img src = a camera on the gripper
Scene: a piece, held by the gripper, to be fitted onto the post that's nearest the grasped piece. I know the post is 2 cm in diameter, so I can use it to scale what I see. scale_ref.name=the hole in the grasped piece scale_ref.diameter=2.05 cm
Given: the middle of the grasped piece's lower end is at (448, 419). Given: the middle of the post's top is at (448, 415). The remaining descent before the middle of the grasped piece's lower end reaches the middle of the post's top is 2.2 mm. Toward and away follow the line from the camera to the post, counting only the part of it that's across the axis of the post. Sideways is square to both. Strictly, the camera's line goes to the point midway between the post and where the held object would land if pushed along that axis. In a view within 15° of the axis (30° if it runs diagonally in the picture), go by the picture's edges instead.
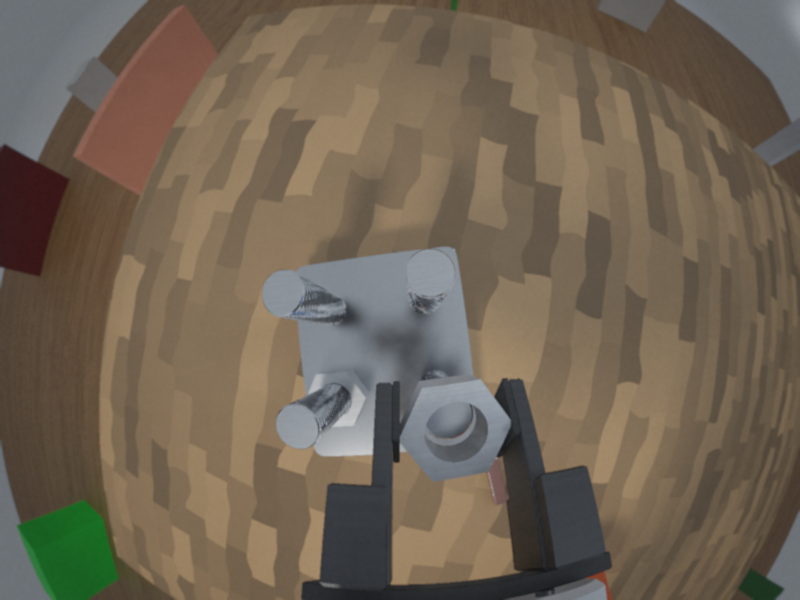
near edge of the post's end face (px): (439, 394)
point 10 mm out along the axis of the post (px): (451, 422)
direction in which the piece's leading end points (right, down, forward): [0.00, 0.13, 0.99]
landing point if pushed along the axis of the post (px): (448, 418)

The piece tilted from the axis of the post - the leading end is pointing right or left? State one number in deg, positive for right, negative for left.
-3

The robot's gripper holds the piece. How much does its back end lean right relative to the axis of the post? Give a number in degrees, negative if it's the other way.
3

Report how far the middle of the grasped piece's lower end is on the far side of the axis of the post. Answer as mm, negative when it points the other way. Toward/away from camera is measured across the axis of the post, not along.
0.9

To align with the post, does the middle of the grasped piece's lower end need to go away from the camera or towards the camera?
towards
